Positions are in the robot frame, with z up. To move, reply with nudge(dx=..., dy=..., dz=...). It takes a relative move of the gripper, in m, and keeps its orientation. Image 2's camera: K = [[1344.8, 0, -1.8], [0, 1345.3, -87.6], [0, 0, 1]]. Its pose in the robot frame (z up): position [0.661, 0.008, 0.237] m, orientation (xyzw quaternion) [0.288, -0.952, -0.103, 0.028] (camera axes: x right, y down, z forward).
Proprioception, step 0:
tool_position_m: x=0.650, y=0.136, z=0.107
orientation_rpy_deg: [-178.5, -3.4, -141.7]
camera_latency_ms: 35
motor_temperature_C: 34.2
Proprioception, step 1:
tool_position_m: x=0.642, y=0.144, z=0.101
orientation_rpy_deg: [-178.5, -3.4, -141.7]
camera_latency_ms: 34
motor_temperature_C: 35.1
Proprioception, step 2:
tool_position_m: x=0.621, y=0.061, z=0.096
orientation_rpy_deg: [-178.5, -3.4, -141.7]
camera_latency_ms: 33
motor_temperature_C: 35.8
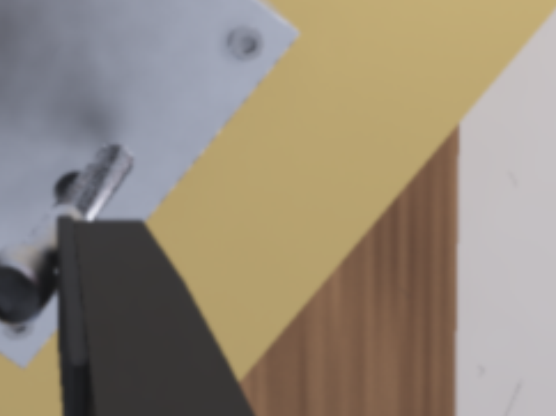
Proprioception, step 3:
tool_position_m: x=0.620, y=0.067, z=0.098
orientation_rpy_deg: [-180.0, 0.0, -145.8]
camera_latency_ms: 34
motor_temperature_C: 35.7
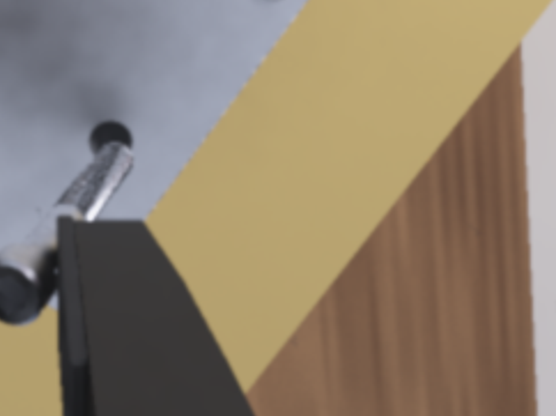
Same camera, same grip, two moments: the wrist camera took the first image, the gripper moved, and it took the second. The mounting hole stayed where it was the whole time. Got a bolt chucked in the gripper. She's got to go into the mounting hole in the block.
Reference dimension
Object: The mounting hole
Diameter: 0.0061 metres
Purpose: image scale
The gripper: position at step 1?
x=0.642, y=0.144, z=0.101
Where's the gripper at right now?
x=0.620, y=0.067, z=0.098
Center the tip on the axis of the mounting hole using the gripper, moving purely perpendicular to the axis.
nudge(dx=0.000, dy=0.000, dz=0.000)
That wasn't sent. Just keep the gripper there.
nudge(dx=0.000, dy=0.000, dz=0.000)
